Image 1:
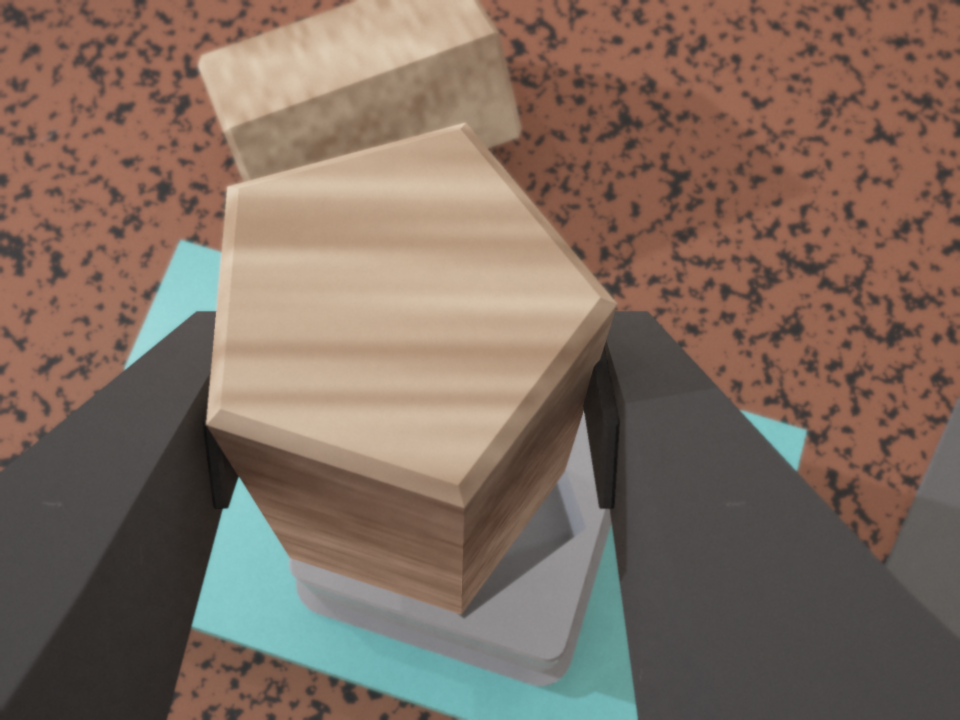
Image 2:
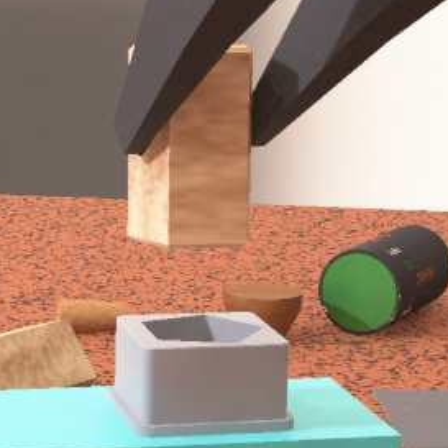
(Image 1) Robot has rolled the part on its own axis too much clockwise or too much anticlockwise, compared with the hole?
anticlockwise
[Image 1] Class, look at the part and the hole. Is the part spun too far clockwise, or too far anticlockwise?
anticlockwise
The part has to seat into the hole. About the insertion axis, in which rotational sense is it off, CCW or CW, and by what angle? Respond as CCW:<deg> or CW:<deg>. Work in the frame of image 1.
CCW:18
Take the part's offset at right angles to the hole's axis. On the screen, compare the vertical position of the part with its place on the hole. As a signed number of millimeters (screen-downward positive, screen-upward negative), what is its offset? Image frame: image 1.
+3.4 mm
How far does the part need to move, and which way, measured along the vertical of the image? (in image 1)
3.4 mm toward the top
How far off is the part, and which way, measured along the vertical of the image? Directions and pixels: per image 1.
3.4 mm toward the bottom
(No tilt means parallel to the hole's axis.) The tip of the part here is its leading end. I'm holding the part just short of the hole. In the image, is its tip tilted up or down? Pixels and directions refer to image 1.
Down
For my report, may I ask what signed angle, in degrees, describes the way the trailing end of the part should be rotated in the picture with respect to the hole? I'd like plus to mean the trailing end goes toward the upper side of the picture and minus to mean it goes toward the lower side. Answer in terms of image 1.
-3°
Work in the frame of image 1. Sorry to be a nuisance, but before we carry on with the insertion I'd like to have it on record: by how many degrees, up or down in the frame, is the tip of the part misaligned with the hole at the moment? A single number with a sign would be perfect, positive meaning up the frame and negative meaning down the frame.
-3°
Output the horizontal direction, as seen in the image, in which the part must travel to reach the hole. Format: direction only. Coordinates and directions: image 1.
right
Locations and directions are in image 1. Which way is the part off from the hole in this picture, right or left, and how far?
Left, 5.3 mm
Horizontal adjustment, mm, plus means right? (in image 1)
5.3 mm
